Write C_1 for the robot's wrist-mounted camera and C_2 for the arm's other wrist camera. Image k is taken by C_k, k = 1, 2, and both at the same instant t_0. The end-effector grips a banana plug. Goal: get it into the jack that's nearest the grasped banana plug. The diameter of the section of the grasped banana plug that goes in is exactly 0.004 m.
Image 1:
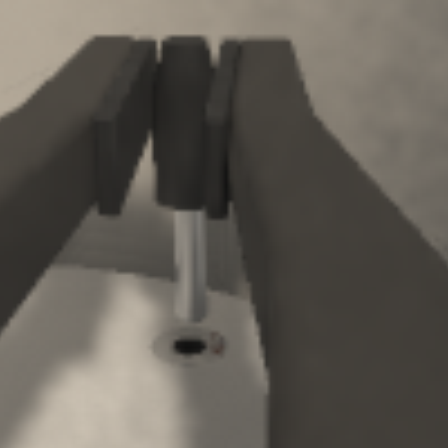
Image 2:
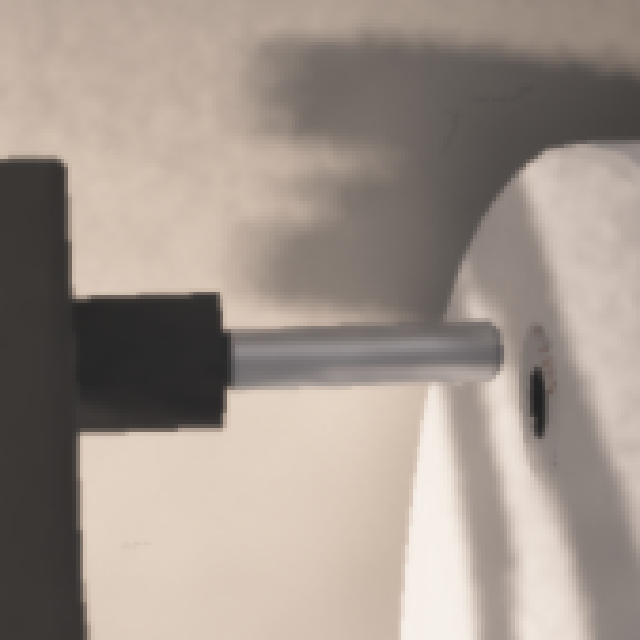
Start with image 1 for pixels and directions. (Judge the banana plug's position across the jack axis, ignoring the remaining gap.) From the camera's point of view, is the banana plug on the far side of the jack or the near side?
The far side
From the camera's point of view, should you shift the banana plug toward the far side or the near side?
The near side
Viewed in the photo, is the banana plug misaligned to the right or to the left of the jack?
Right
